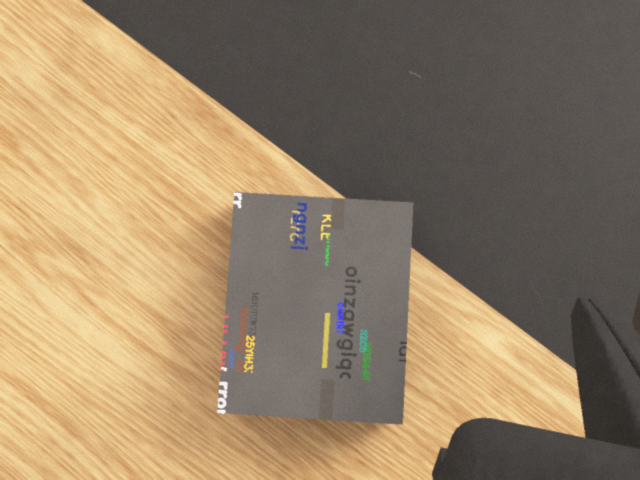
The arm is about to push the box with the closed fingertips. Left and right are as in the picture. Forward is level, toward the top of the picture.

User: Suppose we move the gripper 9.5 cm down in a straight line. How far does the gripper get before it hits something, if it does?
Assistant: About 8.6 cm
